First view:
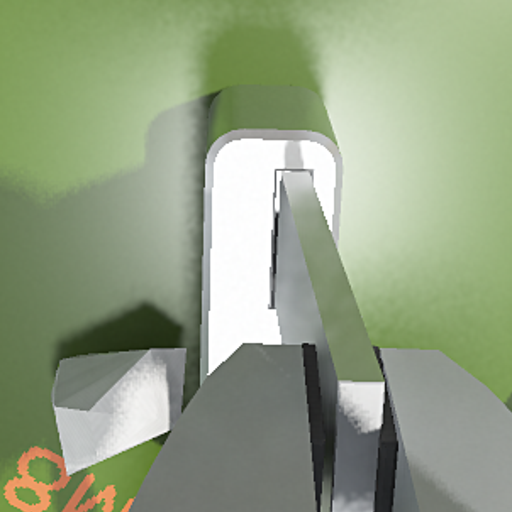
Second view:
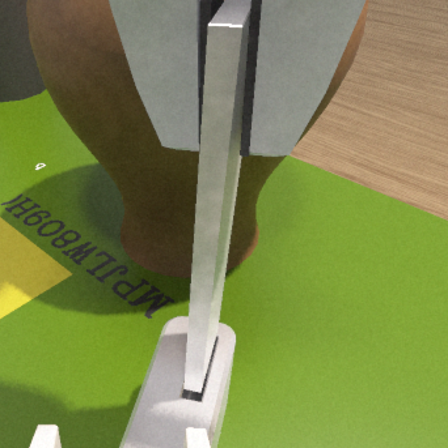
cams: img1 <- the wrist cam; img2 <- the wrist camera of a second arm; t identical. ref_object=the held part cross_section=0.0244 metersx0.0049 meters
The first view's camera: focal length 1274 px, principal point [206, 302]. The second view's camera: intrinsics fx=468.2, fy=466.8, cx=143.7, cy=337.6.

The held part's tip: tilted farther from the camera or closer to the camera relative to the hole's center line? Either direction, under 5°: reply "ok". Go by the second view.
ok
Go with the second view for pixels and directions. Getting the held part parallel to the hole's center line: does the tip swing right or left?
Right
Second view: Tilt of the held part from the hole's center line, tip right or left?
Left
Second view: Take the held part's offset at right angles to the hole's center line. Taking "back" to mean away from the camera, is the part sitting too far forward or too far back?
too far back
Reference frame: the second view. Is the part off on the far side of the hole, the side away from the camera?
Yes
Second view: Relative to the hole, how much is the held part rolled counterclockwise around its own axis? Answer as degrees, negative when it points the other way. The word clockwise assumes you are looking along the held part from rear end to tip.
0
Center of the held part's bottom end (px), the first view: [291, 238]
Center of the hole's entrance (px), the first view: [290, 241]
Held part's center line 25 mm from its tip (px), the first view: [303, 285]
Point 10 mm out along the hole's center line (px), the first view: [293, 260]
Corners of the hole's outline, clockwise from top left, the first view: [277, 171], [311, 172], [304, 308], [271, 307]
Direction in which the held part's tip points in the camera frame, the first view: [-0.01, -0.34, 0.94]
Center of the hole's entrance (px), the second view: [200, 364]
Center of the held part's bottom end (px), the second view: [201, 359]
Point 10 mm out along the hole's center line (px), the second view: [201, 343]
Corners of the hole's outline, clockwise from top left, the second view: [200, 332], [218, 335], [201, 401], [181, 396]
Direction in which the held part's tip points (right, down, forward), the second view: [0.03, 0.66, 0.75]
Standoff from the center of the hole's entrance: 1.5 mm
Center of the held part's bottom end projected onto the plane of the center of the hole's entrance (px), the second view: [201, 362]
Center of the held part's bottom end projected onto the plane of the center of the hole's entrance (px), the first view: [291, 236]
